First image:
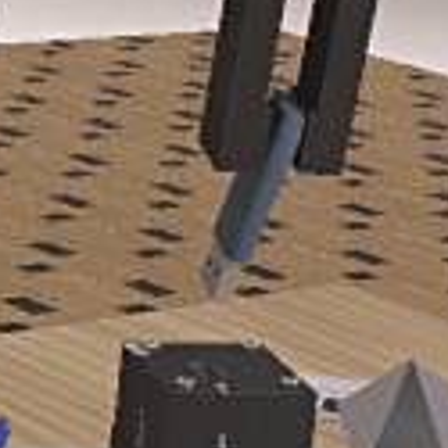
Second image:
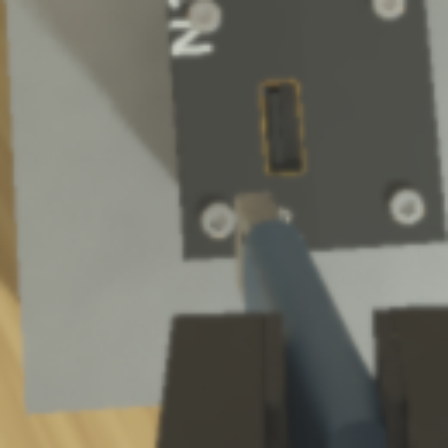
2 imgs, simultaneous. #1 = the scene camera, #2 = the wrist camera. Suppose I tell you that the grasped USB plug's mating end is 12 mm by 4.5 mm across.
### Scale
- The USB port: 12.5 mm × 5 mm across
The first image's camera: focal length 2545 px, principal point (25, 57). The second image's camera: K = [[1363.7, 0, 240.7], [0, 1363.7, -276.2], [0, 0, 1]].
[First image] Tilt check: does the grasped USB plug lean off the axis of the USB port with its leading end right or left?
left
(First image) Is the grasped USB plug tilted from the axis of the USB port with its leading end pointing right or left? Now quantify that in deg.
left, 15°
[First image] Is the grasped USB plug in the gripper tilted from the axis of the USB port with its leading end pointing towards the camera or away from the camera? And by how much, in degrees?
away, 9°
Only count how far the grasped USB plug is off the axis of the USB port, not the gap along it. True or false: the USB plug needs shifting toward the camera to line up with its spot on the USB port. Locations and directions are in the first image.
False
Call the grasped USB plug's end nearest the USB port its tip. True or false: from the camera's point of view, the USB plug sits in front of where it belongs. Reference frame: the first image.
True
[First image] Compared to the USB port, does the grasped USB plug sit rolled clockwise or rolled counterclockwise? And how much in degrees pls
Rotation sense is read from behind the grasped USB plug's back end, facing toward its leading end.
clockwise, 2°
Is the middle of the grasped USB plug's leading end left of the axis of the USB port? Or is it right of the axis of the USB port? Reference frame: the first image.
left
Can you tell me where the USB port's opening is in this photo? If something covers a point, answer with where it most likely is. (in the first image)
(208, 370)
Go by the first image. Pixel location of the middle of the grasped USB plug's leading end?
(213, 289)
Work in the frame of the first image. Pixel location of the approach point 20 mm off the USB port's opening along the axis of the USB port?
(216, 291)
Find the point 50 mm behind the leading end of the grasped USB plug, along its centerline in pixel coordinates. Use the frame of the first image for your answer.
(287, 107)
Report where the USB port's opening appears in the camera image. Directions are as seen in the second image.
(282, 127)
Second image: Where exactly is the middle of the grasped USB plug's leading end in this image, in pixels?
(253, 238)
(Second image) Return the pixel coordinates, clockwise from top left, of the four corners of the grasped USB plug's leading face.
(234, 194), (269, 190), (271, 282), (236, 286)
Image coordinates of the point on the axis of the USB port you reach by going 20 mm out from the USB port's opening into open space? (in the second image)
(282, 149)
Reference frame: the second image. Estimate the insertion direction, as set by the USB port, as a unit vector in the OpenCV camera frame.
[0.03, 0.15, 0.99]
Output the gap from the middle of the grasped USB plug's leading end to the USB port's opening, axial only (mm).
23.5 mm
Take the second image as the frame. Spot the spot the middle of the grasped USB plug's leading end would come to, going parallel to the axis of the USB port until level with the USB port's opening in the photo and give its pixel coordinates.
(256, 202)
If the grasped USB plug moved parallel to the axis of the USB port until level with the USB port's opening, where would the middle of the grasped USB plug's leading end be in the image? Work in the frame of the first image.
(203, 383)
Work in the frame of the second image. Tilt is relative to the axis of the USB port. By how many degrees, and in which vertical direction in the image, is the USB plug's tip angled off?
13° up
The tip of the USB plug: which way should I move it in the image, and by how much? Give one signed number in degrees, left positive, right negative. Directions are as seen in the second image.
-12°
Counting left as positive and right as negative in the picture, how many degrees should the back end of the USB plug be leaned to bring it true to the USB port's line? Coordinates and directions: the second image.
12°
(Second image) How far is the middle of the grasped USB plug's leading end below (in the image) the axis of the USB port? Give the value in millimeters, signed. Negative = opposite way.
10.3
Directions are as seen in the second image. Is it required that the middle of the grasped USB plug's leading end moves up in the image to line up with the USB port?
yes
